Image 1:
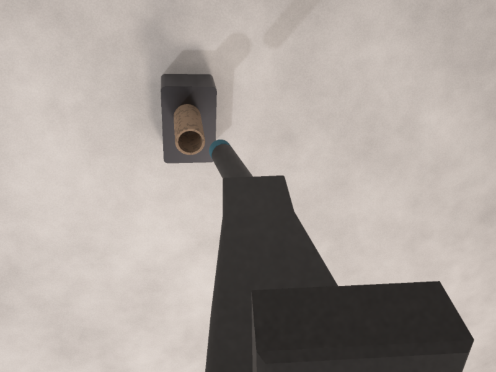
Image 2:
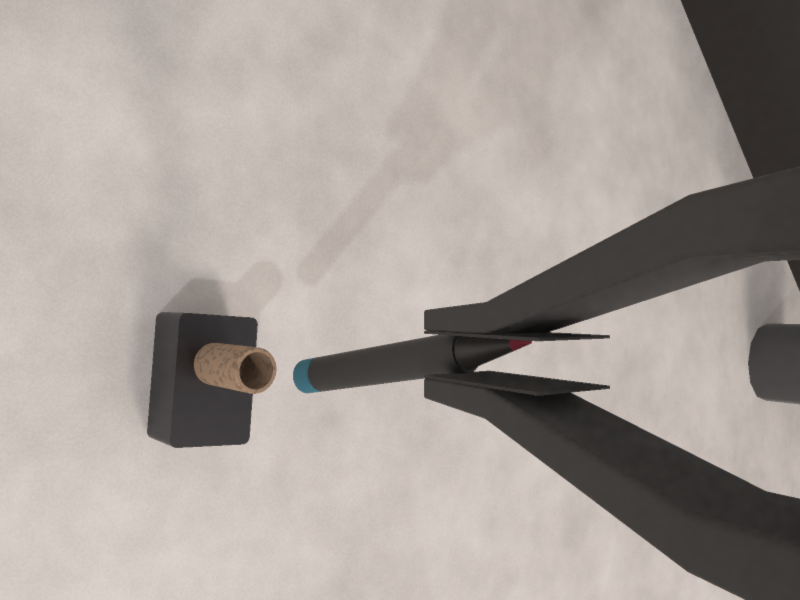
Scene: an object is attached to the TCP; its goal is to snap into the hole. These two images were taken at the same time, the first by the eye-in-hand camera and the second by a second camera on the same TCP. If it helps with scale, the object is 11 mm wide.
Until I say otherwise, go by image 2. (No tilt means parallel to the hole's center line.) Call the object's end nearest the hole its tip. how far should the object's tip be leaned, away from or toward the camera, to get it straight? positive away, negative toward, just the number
+2.8°
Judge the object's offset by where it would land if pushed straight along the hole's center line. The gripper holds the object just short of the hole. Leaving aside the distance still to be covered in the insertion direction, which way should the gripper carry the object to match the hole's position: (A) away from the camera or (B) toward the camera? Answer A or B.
B
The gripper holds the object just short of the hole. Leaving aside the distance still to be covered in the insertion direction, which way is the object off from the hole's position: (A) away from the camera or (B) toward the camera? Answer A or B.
A
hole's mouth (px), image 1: [190, 141]
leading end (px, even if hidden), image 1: [219, 149]
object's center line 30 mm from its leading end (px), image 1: [232, 169]
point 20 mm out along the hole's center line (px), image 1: [192, 160]
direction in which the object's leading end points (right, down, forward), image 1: [-0.24, -0.36, 0.90]
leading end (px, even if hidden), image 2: [305, 376]
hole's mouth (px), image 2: [256, 370]
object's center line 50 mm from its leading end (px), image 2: [411, 360]
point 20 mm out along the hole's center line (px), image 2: [288, 375]
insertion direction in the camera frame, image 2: [-0.63, 0.00, 0.78]
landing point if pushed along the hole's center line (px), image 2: [294, 374]
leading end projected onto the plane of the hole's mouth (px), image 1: [218, 143]
